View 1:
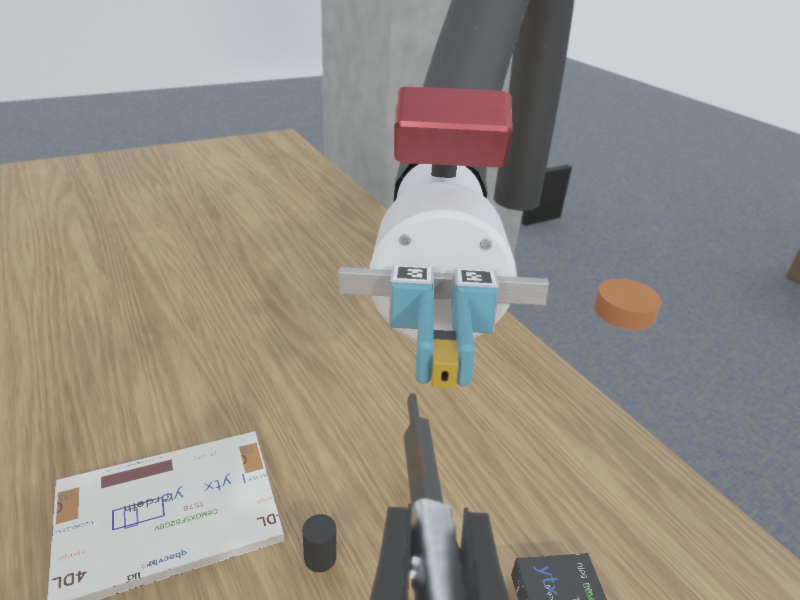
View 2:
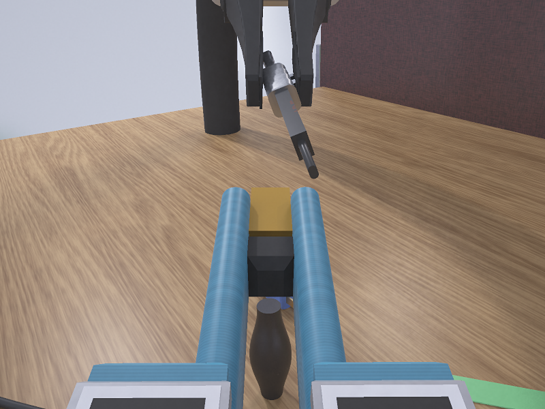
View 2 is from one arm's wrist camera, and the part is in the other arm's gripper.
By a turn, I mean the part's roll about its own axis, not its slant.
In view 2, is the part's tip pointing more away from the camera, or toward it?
Toward
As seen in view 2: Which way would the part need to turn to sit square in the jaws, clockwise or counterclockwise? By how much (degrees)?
20.4 degrees clockwise
